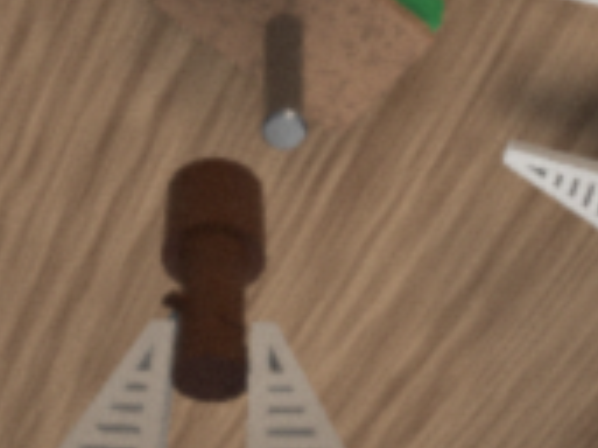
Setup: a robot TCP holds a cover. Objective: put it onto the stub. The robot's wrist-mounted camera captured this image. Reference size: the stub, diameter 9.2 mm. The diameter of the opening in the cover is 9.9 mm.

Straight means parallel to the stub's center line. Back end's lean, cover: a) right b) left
a
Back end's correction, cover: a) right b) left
b
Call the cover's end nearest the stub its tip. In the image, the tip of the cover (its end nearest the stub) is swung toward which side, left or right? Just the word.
left
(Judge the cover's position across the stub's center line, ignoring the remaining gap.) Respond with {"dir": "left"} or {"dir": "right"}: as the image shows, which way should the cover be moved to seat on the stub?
{"dir": "right"}
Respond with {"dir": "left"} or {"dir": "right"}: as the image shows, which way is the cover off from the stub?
{"dir": "left"}
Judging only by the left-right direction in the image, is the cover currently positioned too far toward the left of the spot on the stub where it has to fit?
Yes
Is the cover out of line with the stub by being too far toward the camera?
No
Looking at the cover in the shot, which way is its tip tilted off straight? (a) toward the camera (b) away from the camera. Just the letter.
a
